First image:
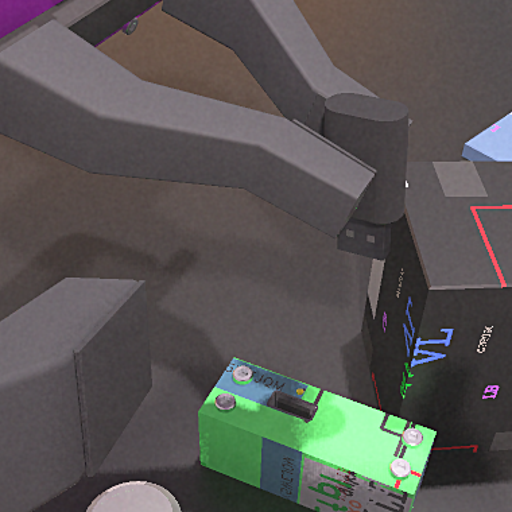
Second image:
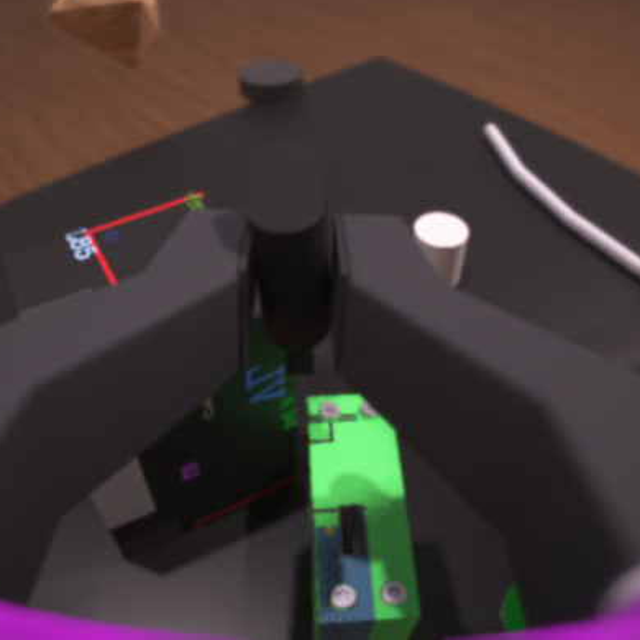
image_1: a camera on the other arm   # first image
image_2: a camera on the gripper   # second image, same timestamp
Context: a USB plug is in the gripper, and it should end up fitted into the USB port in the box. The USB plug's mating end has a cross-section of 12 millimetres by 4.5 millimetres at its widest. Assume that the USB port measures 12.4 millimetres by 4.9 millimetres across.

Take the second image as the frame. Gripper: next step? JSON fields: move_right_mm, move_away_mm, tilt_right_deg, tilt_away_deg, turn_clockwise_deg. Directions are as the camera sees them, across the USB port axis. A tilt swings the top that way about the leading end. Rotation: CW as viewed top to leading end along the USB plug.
{"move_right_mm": 12.8, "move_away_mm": -9.0, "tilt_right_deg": 2, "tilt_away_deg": 8, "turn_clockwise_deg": -3}

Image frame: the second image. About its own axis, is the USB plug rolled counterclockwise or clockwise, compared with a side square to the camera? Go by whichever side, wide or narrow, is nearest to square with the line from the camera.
Clockwise
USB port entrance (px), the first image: (292, 405)
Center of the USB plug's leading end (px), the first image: (363, 250)
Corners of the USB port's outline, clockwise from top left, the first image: (275, 391), (316, 406), (309, 420), (268, 404)
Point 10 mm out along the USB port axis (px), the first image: (294, 383)
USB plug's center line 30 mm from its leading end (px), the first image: (365, 139)
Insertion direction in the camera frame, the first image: [-0.10, 0.73, 0.68]
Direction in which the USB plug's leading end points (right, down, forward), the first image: [0.00, 0.79, 0.61]
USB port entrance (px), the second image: (352, 530)
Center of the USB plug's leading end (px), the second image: (301, 346)
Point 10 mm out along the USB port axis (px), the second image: (356, 510)
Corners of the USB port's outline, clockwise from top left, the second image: (340, 507), (361, 506), (365, 553), (343, 554)
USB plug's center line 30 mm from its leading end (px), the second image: (290, 224)
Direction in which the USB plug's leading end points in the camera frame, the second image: [0.10, 0.74, 0.67]
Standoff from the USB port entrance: 53 mm
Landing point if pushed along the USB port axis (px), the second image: (300, 492)
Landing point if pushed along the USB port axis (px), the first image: (342, 388)
